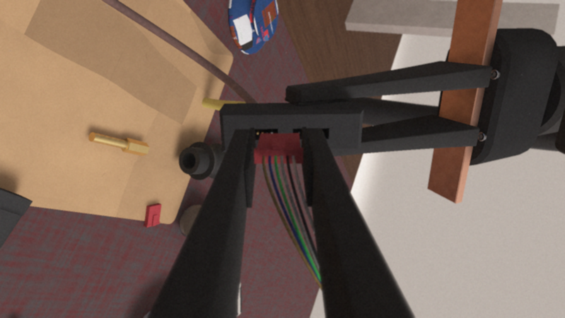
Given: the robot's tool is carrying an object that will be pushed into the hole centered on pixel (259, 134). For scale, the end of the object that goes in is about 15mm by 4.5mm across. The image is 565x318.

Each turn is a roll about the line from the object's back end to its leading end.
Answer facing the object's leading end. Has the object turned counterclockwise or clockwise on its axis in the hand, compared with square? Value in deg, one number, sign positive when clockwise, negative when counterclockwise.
0
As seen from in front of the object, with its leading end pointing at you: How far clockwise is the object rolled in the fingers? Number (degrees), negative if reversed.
0
